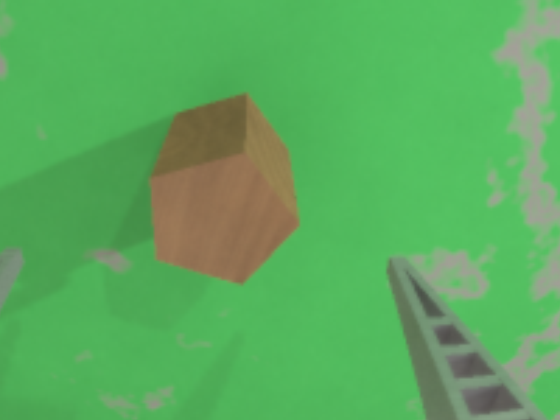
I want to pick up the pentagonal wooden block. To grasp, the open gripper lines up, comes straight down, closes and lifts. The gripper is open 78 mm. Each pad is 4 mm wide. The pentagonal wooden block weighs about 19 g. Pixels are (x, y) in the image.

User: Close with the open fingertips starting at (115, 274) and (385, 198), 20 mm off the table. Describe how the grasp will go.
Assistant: It slips out as the fingers close.
